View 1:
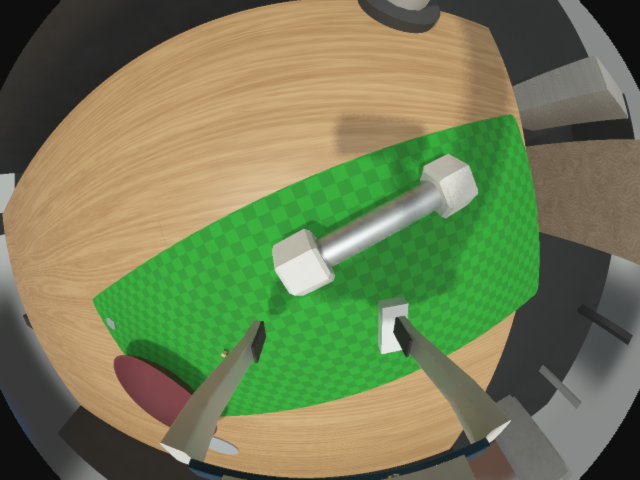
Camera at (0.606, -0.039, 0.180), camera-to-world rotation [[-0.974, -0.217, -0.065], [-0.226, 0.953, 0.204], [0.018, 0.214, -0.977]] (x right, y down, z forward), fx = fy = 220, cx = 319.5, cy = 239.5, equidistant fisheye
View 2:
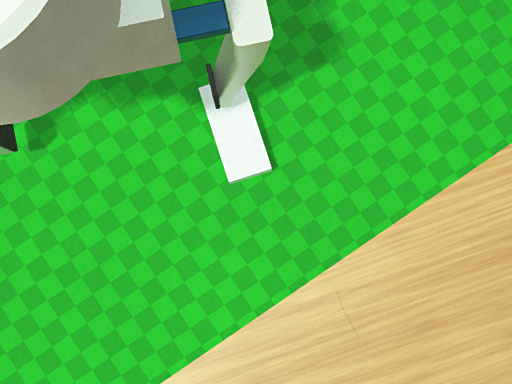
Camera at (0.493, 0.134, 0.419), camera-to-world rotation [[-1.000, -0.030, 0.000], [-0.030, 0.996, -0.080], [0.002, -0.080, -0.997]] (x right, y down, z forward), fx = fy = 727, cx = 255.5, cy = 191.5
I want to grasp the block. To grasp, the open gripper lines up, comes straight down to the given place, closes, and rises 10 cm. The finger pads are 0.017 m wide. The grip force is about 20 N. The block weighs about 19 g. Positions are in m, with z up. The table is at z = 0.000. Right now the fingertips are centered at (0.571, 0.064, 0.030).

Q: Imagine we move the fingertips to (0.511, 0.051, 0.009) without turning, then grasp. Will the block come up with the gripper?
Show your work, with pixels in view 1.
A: Open fingertips: (337, 318) and (442, 307)
Their height above the table: 0.009 m
Way in: clear.
The fingers overlap it by 0.006 m from their tips.
Width at the pads: 0.026 m
Once gripped, the pads press on it head-on.
Weight: about 19 g
Center of mass: (392, 326), 0.016 m horizontally from the middle of where it's gripped
The pads can hold that.
Answer: Yes.
